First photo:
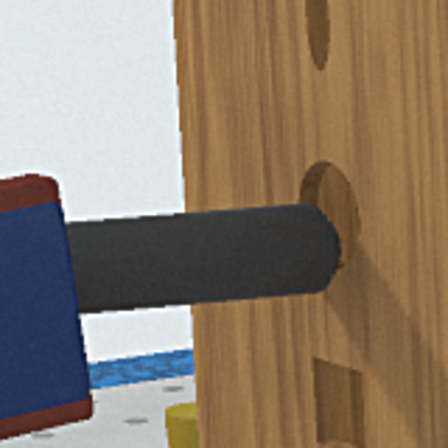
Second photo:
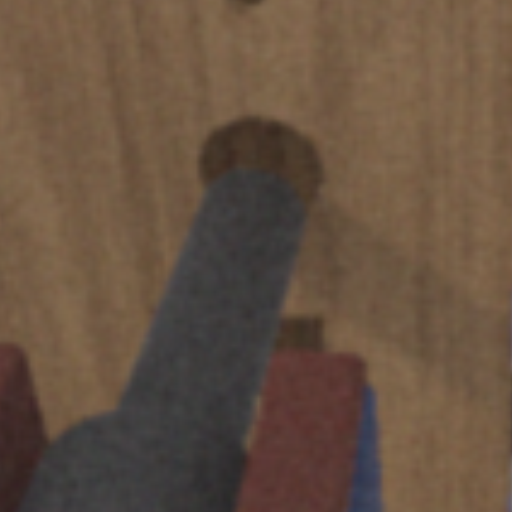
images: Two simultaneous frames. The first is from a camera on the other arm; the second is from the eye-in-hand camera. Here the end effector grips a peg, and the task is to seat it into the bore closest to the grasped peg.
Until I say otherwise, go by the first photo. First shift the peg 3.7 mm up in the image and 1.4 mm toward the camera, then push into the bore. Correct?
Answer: Not yet. Tilt the peg's tail end 2 degrees down in the image, pivoting on its tip. Then make that move, and push it straight in.
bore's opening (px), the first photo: (328, 215)
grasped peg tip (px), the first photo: (324, 247)
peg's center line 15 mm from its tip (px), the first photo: (207, 257)
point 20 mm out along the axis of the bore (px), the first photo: (171, 234)
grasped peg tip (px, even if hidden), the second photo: (256, 206)
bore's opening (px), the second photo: (261, 172)
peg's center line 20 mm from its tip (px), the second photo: (217, 321)
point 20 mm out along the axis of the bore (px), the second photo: (223, 291)
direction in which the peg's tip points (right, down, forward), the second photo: [0.05, -0.49, 0.87]
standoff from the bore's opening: 0.3 mm
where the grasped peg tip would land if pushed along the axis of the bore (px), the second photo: (256, 205)
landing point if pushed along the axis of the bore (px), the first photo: (326, 246)

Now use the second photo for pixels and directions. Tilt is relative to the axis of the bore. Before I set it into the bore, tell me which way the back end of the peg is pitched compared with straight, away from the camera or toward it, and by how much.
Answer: Toward the camera by 2°
